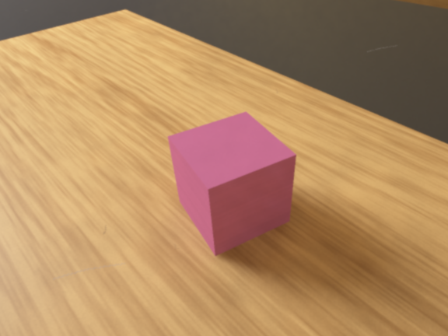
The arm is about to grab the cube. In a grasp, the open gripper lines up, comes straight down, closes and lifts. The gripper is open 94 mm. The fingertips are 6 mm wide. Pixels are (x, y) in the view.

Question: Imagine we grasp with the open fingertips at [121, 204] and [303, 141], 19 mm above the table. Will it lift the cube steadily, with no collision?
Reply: Yes.
